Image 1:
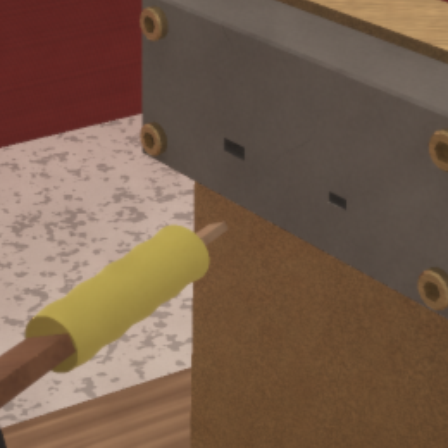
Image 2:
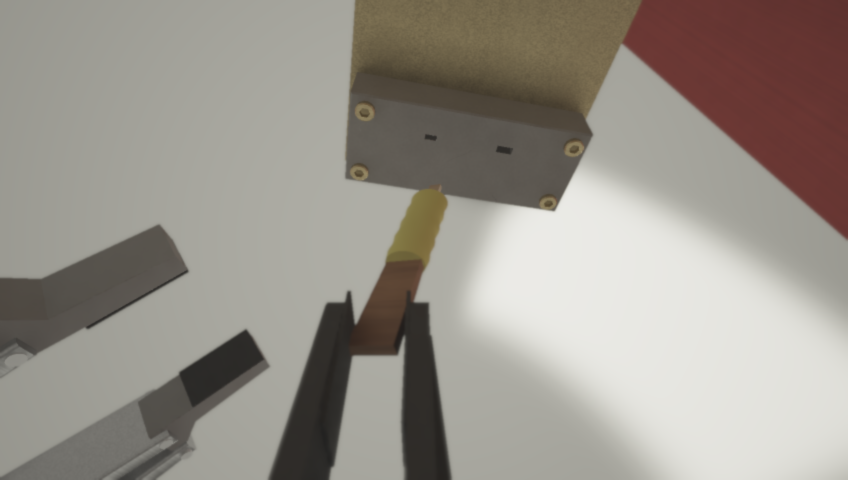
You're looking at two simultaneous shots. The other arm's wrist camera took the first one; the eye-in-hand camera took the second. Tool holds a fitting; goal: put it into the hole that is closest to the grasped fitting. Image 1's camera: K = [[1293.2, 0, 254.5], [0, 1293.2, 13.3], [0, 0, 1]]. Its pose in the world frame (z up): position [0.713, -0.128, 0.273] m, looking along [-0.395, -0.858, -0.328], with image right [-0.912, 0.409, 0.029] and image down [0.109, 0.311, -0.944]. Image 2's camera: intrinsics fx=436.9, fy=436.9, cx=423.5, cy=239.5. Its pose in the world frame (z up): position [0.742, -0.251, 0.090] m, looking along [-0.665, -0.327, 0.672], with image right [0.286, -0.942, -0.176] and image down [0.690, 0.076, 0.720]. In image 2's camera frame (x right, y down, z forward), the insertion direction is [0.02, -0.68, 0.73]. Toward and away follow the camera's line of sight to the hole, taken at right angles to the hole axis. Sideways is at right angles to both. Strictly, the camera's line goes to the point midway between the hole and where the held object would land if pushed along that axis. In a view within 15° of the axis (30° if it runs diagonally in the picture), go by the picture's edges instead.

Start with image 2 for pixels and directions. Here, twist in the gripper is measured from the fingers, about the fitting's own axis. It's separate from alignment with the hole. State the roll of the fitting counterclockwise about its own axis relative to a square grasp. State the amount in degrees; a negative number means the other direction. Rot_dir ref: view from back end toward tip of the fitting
16
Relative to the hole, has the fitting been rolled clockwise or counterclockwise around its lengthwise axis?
counterclockwise
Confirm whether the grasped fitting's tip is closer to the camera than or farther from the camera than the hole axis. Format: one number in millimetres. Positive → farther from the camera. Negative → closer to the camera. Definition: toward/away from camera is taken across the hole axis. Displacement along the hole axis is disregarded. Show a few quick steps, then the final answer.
Image 2: tip at (435, 186), hole at (430, 137)
Image 1: tip at (219, 226), hole at (337, 201)
Let g be the gap along the axis, d the offset away from image 2's camera, and s the offset to the right in image 2
s ≈ 1.9 mm
In image 2 it looks 15.2 mm out along the axis: 0.49 g + 0.87 d - 0.01 s = 15.2
In image 1 it looks 19.4 mm out along the axis: 0.76 g - 0.3 d + 0.58 s = 19.4
Solving: g = 25.3 mm, d = 3.2 mm
=> 3.2
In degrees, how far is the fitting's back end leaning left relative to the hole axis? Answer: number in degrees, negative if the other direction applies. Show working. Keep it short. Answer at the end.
Tip at (435, 186)
50 mm back along its center line: (393, 295)
If it were straight, that would be at (435, 311)
The difference has a component of 41.8 px left
At about 4.29 px/mm, that's 41.8 / 4.29 = 9.7 mm
Its back end leans asin(9.7 / 50) = 11° that way, so its tip points right
=> 11
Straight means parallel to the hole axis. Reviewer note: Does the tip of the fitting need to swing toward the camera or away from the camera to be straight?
The tip needs to swing 5° toward the camera.
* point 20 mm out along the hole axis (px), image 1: (252, 236)
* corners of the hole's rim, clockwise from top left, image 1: (329, 191), (346, 200), (345, 210), (328, 201)
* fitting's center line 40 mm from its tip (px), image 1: (46, 347)
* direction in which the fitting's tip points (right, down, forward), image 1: [0.58, -0.30, 0.75]
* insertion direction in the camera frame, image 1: [0.74, -0.20, 0.64]
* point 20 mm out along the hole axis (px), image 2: (430, 168)
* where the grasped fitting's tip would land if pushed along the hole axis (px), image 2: (435, 145)
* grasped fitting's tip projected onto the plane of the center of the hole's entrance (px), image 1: (328, 182)
